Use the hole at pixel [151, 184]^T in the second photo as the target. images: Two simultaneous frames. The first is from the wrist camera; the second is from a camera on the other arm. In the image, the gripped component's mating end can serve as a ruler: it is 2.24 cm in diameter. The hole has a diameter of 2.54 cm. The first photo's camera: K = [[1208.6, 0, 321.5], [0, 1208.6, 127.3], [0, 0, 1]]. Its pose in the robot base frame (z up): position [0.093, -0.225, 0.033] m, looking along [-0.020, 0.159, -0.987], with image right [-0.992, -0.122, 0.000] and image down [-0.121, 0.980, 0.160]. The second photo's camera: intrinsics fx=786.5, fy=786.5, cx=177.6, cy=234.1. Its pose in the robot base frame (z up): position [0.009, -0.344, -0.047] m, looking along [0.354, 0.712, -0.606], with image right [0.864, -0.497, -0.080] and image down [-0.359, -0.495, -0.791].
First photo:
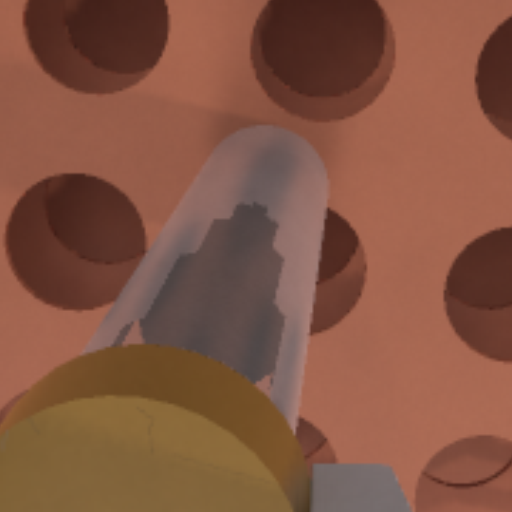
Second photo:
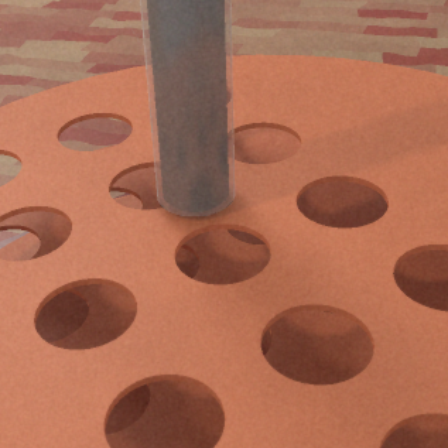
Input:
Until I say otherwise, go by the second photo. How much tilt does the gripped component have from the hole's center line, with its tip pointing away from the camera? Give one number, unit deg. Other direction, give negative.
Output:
-2
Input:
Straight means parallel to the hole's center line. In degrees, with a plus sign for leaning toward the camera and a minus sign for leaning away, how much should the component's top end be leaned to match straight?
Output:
+2°
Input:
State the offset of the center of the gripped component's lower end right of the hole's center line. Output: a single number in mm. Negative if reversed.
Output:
12.8
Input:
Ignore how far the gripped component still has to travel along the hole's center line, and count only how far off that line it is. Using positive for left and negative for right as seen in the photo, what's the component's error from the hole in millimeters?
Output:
-12.8 mm
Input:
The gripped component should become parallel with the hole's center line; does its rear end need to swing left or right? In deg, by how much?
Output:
1° left
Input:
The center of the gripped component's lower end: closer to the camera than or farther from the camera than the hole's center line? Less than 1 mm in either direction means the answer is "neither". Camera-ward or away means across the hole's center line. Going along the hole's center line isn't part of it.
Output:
Closer
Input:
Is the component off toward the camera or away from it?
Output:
toward
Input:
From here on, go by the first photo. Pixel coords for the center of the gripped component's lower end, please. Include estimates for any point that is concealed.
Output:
[265, 186]
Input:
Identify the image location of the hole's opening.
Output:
[295, 269]
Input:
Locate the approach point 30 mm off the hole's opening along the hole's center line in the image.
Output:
[291, 322]
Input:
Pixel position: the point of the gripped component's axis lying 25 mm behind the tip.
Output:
[252, 221]
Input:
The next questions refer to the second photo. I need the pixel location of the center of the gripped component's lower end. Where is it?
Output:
[196, 197]
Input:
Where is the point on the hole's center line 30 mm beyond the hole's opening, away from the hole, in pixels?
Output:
[140, 94]
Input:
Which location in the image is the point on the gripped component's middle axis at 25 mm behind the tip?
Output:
[192, 119]
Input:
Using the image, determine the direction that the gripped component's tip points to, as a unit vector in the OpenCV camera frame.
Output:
[0.06, 0.81, 0.58]
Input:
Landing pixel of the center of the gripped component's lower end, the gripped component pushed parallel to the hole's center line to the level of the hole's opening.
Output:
[196, 199]
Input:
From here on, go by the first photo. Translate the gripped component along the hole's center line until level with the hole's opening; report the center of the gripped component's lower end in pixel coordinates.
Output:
[265, 186]
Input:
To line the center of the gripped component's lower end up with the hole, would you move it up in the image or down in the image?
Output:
Down
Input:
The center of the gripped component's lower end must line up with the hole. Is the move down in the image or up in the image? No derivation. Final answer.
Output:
Down
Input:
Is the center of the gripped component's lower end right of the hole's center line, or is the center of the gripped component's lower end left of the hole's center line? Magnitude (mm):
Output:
5.3 mm left
